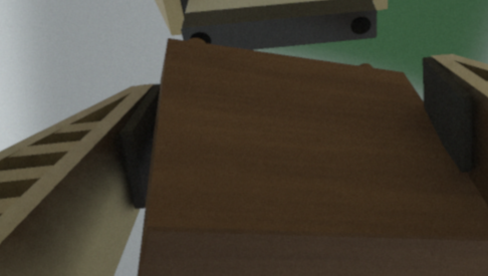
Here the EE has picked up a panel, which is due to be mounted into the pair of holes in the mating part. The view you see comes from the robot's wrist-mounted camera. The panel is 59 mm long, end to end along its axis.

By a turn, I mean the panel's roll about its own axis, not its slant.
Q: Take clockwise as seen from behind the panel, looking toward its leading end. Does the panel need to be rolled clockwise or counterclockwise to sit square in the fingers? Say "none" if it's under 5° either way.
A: Counterclockwise

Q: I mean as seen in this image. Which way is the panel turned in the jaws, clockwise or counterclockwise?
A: Clockwise

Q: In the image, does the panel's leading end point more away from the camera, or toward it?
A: Away
